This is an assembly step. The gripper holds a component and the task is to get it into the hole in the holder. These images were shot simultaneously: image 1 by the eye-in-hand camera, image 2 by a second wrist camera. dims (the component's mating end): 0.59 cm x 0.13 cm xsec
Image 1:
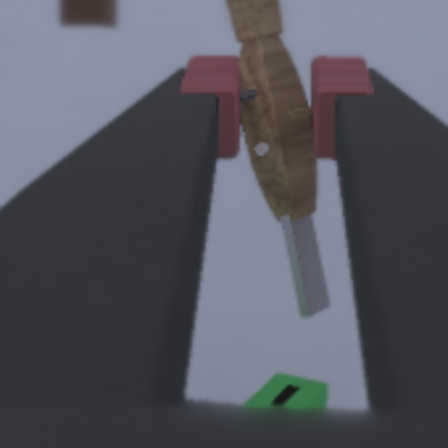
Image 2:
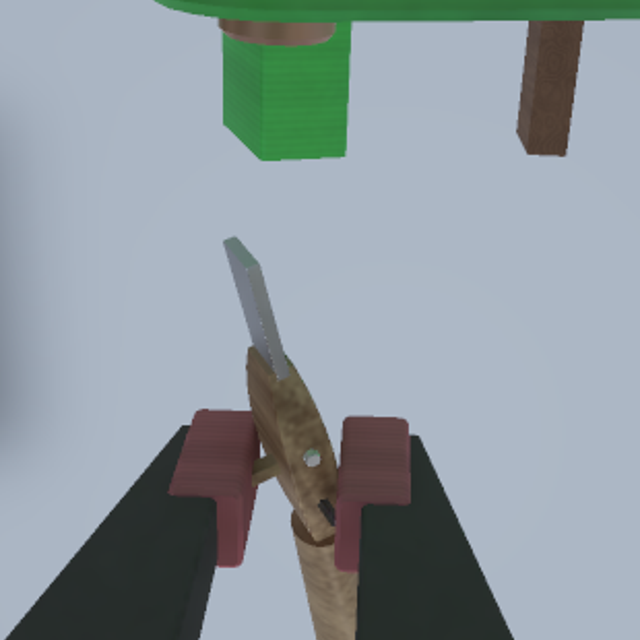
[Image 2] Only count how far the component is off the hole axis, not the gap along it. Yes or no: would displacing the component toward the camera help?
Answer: Yes

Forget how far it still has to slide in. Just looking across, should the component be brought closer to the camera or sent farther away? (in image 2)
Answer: closer

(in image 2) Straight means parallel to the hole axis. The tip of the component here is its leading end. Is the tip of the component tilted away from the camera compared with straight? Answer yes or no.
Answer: no

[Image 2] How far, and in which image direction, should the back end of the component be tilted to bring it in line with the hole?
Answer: 13° to the left

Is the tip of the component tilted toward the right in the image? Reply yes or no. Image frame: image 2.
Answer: no

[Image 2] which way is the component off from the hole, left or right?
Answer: left

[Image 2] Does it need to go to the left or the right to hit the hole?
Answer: right

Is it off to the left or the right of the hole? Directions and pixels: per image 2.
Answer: left
